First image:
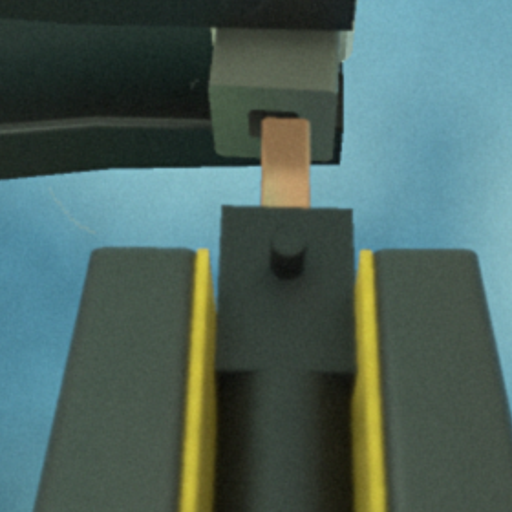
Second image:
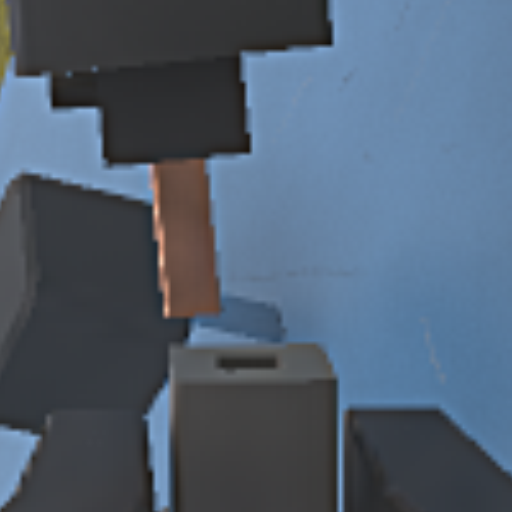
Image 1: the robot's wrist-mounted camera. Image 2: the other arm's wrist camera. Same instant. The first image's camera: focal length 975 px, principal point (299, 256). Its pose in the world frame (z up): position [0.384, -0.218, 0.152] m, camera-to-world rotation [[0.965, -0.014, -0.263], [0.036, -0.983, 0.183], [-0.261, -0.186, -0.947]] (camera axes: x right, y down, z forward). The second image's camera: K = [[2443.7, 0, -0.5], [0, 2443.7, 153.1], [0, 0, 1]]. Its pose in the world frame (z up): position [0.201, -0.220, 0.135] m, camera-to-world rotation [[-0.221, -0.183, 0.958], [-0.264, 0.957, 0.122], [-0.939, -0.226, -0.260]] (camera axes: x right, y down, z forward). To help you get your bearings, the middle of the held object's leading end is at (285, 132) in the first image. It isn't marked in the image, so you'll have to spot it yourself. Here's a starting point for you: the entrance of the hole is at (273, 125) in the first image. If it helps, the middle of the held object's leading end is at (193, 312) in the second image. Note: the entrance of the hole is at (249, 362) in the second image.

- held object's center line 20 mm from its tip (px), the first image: (284, 340)
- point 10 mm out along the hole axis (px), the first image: (265, 220)
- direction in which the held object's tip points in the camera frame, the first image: [0.00, -0.85, 0.53]
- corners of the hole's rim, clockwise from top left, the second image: (215, 355), (280, 354), (285, 369), (219, 370)
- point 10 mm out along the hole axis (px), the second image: (248, 221)
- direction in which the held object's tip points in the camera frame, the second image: [0.11, 0.99, 0.08]
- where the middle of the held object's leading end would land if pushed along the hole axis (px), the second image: (194, 358)
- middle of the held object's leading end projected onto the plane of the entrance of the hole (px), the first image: (287, 101)
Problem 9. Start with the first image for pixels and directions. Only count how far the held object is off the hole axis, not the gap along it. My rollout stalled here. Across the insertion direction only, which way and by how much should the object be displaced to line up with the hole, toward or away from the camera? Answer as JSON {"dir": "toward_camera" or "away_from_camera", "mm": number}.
{"dir": "away_from_camera", "mm": 4}
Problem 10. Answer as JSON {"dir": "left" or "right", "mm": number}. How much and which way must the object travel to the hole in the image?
{"dir": "left", "mm": 1}
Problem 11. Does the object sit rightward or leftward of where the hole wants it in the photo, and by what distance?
Rightward, 1 mm
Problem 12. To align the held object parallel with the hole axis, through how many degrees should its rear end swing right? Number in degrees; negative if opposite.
-3
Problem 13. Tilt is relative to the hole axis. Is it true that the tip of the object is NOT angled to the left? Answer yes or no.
no
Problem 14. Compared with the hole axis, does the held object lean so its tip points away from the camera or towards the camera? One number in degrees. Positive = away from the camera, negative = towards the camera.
5
